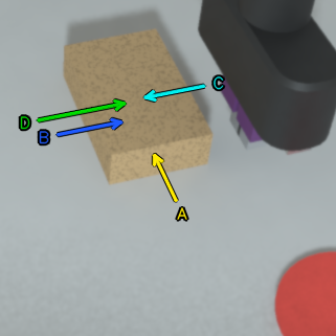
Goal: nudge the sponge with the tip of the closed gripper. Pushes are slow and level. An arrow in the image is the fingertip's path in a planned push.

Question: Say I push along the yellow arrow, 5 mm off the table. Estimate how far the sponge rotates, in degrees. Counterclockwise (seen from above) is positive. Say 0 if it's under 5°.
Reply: 0
